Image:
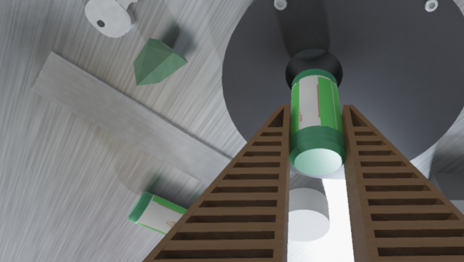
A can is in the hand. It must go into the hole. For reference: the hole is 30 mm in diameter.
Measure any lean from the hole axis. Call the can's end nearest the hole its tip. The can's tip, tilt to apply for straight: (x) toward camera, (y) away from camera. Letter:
y
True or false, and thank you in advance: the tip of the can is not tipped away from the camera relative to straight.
True
